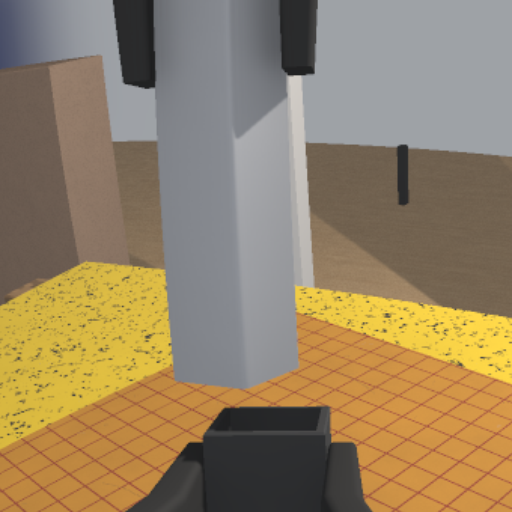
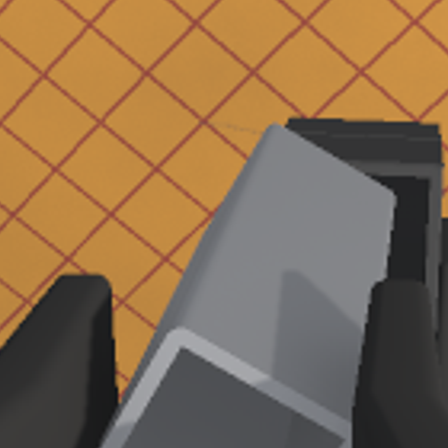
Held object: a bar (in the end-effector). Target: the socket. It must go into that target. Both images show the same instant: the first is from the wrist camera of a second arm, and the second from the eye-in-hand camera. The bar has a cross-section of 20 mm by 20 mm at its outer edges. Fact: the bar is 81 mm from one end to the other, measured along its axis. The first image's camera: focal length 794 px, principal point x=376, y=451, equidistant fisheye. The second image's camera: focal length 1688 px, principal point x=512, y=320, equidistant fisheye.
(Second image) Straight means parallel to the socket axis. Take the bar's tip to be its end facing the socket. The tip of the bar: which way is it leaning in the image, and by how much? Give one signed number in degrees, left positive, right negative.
-2°
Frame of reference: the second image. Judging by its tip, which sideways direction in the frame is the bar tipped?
Right
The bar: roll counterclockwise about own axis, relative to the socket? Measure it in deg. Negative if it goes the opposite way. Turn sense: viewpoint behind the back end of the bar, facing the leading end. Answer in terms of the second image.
-29
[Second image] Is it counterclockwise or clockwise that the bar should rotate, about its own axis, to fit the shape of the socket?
counterclockwise
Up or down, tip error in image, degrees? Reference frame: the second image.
Up 4°
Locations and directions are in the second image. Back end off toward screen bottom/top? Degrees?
Toward screen bottom, 4°
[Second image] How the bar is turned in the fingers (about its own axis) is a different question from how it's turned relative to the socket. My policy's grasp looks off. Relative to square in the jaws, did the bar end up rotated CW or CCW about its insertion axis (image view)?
CW
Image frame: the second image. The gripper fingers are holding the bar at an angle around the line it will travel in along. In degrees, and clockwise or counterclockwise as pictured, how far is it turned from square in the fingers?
31 degrees, clockwise
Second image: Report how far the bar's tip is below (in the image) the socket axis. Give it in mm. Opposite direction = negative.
-6
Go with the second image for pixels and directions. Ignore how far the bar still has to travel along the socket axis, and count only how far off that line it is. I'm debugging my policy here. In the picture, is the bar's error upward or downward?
Upward
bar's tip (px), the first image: x=237, y=373
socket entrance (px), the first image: x=270, y=418
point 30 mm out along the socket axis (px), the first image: x=266, y=274
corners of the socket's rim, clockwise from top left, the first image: x=229, y=408, x=321, y=407, x=316, y=430, x=213, y=431
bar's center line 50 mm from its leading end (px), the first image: x=223, y=137
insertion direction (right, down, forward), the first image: [0.00, 0.96, 0.27]
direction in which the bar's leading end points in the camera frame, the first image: [0.03, 0.94, 0.34]
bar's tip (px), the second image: x=298, y=218
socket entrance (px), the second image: x=354, y=245
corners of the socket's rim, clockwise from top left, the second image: x=283, y=171, x=430, y=177, x=423, y=318, x=279, y=313
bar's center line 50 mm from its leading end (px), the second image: x=256, y=347
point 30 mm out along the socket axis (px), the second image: x=346, y=301
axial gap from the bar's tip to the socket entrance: 9 mm
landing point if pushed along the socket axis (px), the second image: x=302, y=205
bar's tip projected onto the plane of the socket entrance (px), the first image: x=238, y=413
